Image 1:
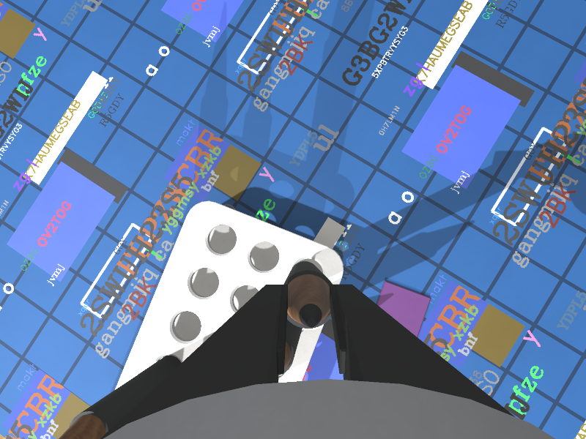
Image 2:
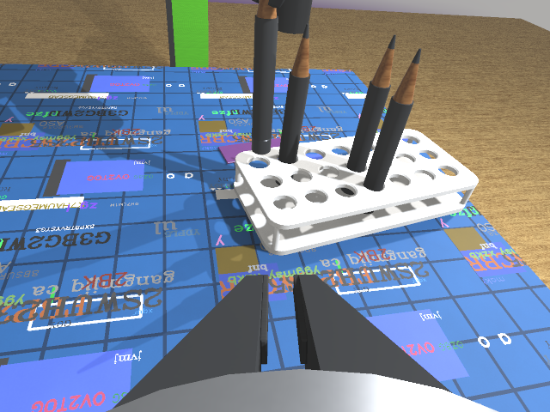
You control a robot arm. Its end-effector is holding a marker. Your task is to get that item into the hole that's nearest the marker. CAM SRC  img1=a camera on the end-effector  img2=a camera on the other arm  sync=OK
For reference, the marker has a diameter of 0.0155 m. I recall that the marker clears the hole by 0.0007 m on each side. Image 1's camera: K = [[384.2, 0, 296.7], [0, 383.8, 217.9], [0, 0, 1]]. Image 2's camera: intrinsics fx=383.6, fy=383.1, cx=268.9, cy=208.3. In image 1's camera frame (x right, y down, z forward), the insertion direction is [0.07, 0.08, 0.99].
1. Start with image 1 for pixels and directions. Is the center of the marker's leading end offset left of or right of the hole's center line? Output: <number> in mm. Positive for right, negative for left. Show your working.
Leading end at (304, 275), hole at (308, 274)
Gap along the axis ≈ 11.6 mm
Pushed straight in, it lands at (305, 274)
Its miss has a component of 2.3 px left
Scale that way ≈ 1.79 px/mm
Offset = 2.3 / 1.79 = 1.3 mm
Answer: -1.3
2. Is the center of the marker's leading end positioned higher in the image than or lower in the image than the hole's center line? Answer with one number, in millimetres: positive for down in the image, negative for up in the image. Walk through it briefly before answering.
Leading end at (304, 275), hole at (308, 274)
Gap along the axis ≈ 11.6 mm
Pushed straight in, it lands at (305, 274)
Its miss has a component of 0.3 px down in the image
Scale that way ≈ 1.81 px/mm
Offset = 0.3 / 1.81 = 0.2 mm
Answer: 0.2
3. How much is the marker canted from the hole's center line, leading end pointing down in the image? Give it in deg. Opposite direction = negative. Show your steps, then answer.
Leading end at (304, 275)
50 mm back along its center line: (305, 283)
If it were straight, that would be at (298, 284)
The difference has a component of 0.5 px up in the image
At about 2.54 px/mm, that's 0.5 / 2.54 = 0.2 mm
Its rear end leans asin(0.2 / 50) = 0° that way
Answer: 0
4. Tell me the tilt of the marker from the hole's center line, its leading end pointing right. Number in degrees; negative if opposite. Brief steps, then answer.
Leading end at (304, 275)
50 mm back along its center line: (305, 283)
If it were straight, that would be at (298, 284)
The difference has a component of 7.7 px right
At about 2.51 px/mm, that's 7.7 / 2.51 = 3.1 mm
Its rear end leans asin(3.1 / 50) = 4° that way, so its leading end points left
Answer: -4
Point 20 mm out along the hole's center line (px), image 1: (306, 276)
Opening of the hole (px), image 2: (258, 161)
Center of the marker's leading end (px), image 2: (261, 150)
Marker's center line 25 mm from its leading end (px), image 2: (262, 122)
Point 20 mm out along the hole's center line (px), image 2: (260, 140)
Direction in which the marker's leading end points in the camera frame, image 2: [-0.05, 0.78, 0.62]
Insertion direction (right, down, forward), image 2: [-0.10, 0.75, 0.65]
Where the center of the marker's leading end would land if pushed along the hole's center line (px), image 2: (259, 162)
